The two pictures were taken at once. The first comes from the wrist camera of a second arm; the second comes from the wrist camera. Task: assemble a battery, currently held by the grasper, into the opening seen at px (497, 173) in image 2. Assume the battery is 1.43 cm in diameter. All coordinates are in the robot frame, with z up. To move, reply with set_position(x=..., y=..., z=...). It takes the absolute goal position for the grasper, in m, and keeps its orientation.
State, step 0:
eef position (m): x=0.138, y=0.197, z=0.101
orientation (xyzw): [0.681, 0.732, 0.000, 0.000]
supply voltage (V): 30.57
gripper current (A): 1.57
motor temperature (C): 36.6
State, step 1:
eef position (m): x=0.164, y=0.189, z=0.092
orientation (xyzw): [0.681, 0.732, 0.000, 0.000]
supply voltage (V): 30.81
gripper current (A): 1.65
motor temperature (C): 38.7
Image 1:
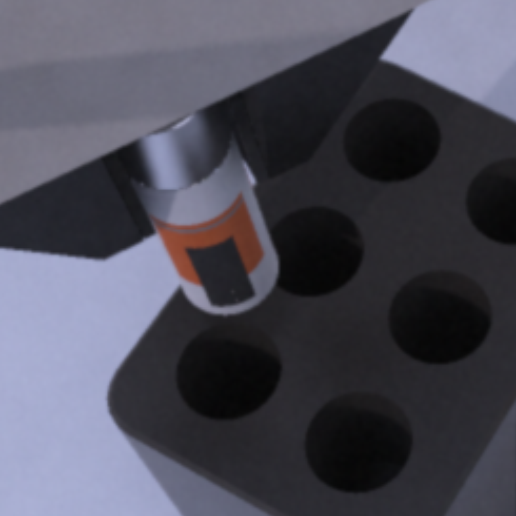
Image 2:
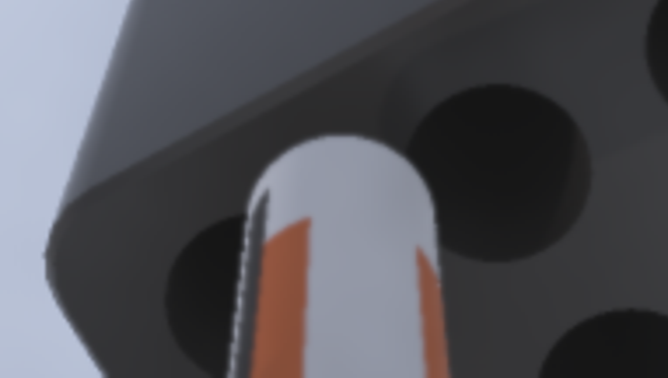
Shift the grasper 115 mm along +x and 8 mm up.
set_position(x=0.279, y=0.189, z=0.100)
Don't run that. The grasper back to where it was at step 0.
set_position(x=0.138, y=0.197, z=0.101)
